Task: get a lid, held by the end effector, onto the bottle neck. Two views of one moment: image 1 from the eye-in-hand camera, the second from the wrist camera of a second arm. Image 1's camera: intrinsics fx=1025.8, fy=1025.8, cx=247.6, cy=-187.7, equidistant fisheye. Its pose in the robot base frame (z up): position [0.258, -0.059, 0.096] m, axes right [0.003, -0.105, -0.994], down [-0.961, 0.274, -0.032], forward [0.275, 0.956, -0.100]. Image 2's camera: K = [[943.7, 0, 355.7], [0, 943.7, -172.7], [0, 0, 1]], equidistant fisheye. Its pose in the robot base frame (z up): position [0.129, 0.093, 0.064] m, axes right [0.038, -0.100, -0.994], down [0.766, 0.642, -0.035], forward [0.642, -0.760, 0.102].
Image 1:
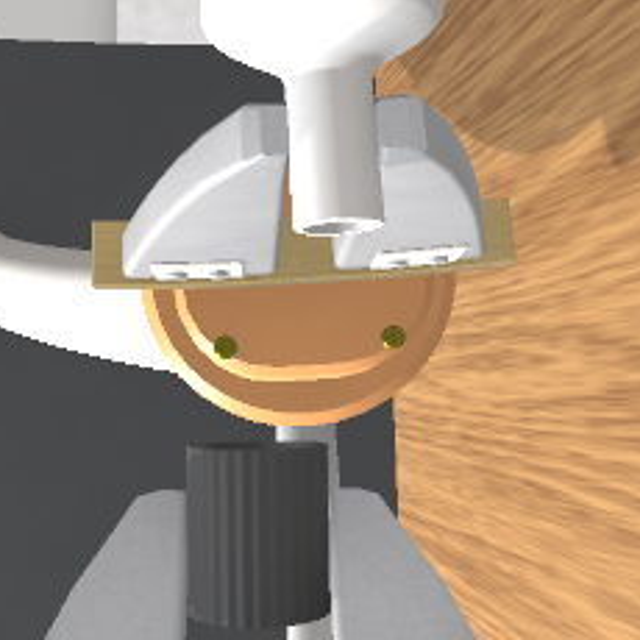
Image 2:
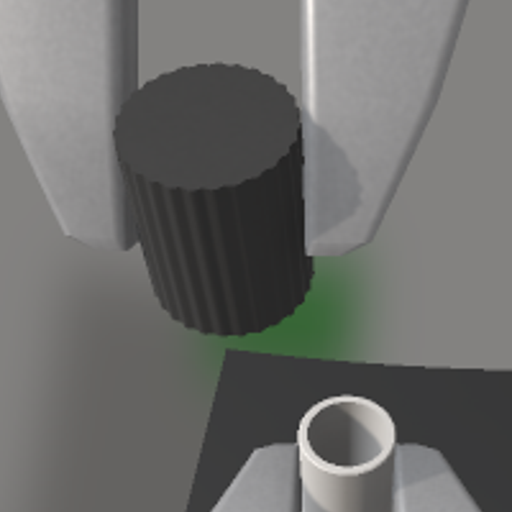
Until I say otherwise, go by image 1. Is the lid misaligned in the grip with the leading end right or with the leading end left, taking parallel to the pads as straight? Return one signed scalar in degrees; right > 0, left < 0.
0
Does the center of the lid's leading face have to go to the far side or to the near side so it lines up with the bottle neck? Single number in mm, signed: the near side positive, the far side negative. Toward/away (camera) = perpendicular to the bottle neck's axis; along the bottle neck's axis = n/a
-4
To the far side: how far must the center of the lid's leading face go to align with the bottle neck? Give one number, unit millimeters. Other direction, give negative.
4
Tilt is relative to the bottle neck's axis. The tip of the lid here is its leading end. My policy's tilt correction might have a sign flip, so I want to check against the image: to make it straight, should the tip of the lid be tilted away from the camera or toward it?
The tip should be tilted away from the camera.
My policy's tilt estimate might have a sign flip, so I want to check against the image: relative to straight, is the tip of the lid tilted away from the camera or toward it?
The tip is tilted toward the camera.
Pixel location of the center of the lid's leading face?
(257, 445)
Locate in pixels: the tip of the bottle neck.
(339, 227)
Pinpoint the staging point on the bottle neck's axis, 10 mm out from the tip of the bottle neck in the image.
(345, 306)
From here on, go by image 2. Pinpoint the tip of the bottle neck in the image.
(347, 433)
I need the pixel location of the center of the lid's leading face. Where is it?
(232, 271)
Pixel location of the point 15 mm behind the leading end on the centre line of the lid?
(214, 168)
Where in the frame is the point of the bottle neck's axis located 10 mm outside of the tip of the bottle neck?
(347, 389)
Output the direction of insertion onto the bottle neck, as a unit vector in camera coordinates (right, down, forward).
[-0.01, 0.92, 0.39]
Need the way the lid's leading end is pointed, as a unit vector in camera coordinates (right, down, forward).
[0.02, 0.90, 0.43]
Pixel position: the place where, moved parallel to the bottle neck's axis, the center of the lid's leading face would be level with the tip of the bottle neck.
(250, 408)
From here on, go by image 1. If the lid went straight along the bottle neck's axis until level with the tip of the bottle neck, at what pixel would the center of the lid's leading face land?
(246, 228)
